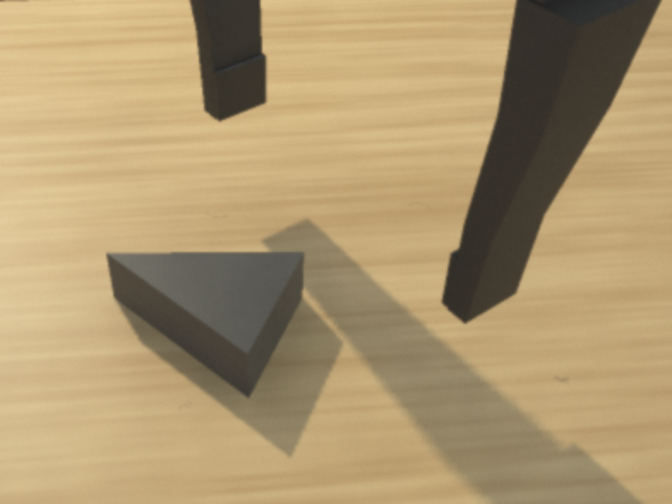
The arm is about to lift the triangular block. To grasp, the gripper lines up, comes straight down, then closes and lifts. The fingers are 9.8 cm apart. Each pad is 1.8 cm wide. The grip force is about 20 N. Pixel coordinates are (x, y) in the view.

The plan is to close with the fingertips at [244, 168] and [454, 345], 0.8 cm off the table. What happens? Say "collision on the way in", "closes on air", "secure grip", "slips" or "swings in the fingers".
closes on air
